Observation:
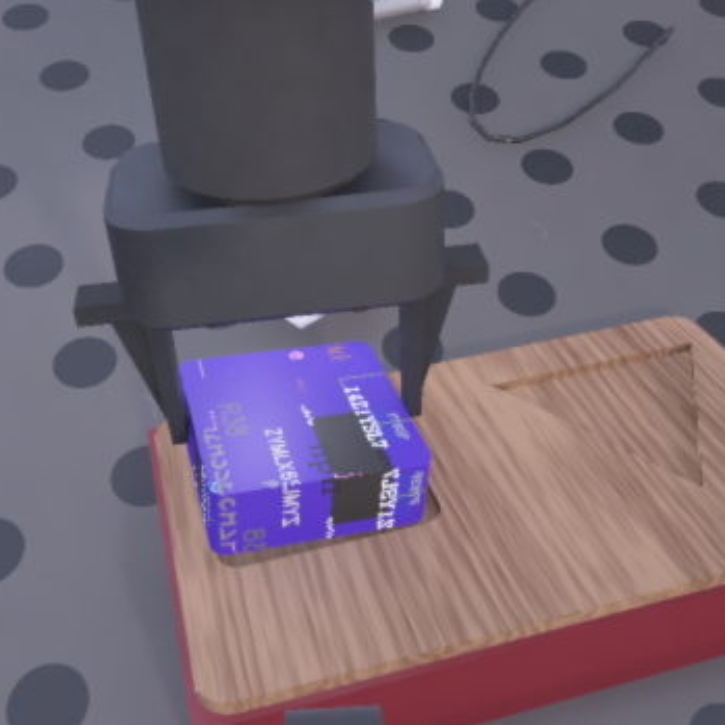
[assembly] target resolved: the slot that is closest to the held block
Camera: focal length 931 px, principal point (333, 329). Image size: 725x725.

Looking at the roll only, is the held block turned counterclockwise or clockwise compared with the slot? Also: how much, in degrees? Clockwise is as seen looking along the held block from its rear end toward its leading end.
1 degree counterclockwise
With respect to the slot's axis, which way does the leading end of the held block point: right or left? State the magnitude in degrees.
6 degrees left
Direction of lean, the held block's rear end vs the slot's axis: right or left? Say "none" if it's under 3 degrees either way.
right
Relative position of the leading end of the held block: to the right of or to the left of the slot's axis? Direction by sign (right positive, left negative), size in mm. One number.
-3.5
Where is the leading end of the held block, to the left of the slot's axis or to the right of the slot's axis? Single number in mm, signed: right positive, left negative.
-3.5
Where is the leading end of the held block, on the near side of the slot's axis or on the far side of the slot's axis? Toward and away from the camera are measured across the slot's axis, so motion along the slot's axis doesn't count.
near side
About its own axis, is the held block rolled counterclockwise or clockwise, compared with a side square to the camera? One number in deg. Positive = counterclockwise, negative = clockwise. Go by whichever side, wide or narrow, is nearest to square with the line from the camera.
15
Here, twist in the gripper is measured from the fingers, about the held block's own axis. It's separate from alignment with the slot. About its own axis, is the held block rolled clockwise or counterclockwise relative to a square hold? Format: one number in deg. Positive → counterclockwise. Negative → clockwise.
9
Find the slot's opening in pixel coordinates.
(309, 469)
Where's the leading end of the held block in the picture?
(296, 466)
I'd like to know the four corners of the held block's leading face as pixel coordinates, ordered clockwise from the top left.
(180, 418), (363, 394), (427, 521), (212, 557)
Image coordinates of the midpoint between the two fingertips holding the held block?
(297, 426)
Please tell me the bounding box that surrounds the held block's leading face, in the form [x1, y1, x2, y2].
[180, 394, 427, 557]
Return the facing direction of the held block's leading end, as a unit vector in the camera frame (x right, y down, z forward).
[-0.05, 0.84, 0.54]
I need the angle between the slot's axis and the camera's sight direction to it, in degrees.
49
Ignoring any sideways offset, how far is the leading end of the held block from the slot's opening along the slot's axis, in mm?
3.9 mm
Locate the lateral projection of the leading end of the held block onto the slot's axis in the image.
(308, 459)
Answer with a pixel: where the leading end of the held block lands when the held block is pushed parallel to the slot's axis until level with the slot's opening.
(297, 476)
